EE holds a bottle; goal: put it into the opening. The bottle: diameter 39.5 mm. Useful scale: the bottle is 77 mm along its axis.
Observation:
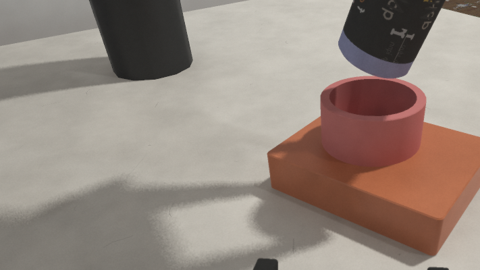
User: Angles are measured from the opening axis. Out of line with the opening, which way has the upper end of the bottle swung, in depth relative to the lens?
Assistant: Toward the lens

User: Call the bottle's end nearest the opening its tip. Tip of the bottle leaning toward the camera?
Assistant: No

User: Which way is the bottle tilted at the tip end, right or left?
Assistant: Left

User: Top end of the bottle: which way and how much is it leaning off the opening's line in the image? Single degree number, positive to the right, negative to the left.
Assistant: 20.3°

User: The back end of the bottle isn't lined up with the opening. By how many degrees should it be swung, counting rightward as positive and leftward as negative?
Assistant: -20.3°

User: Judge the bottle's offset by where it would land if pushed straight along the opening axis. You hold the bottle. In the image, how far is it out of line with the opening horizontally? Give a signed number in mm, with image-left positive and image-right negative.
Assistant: +1.0 mm
